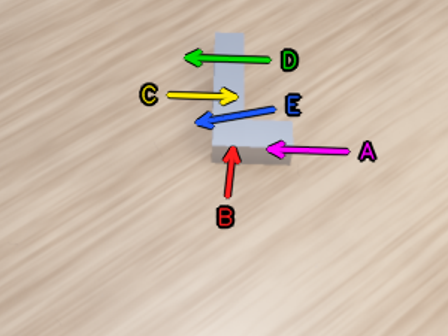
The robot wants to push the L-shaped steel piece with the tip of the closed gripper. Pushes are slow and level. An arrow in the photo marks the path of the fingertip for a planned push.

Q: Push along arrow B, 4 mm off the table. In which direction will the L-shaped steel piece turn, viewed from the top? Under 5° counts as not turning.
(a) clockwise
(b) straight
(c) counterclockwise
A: b
